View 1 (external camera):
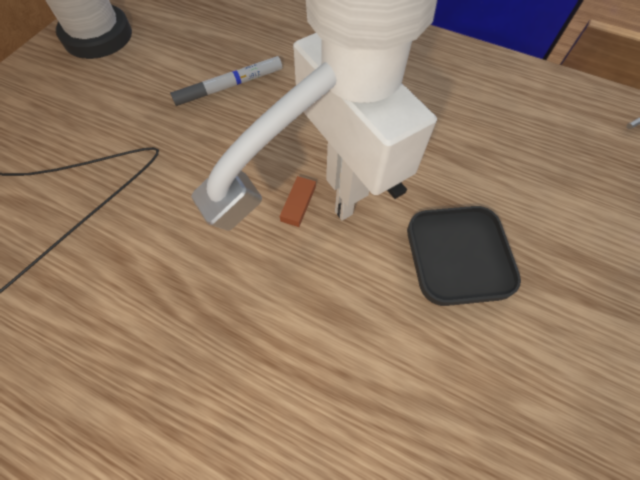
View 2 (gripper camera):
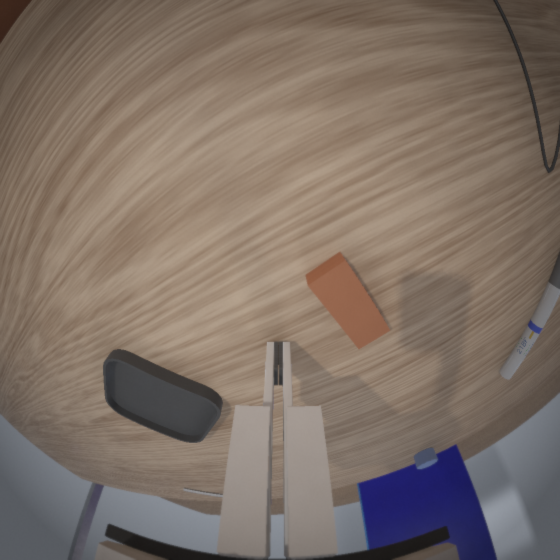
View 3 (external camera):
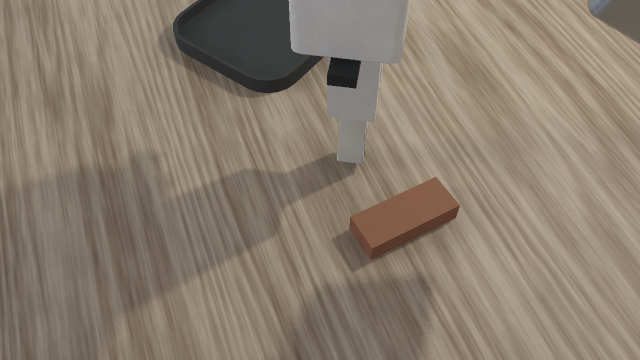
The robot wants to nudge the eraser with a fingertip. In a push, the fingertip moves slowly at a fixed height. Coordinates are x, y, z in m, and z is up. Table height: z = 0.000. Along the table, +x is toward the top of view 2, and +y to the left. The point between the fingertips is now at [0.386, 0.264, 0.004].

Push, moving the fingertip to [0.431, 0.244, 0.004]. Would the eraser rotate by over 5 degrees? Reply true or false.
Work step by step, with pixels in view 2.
The push goes from [278, 349] to [319, 279].
In view 2, it goes mostly up.
The center of mass is at [351, 304].
The push's line passes left of the center of mass.
Pushing up, left of the center of mass, turns it clockwise.
Answer: true

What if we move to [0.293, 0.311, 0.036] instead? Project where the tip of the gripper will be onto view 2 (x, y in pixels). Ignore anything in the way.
[217, 457]

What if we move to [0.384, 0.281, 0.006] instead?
[249, 352]
